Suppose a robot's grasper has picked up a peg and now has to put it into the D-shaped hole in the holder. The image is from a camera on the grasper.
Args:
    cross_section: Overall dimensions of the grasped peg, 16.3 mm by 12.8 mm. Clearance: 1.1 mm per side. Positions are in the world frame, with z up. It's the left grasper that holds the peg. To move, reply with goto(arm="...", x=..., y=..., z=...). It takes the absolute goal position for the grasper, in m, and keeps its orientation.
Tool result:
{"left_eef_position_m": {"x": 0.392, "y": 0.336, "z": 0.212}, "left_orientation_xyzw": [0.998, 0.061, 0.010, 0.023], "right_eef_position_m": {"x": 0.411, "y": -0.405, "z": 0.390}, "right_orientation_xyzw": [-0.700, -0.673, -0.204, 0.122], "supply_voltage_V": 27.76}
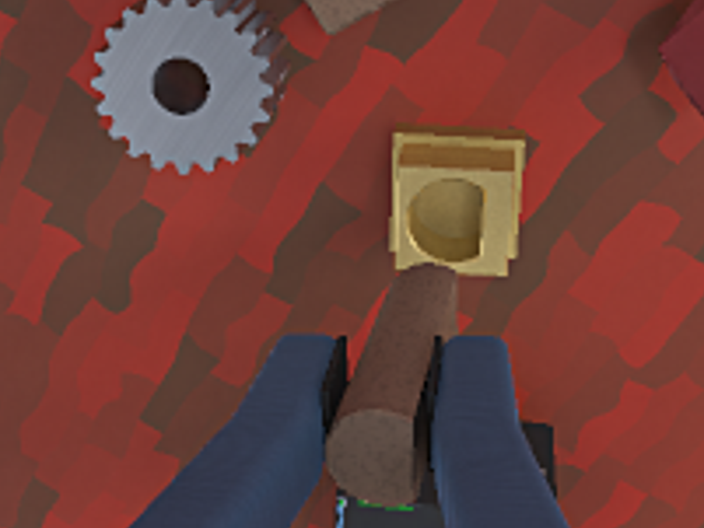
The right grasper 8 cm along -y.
goto(arm="right", x=0.411, y=-0.485, z=0.390)
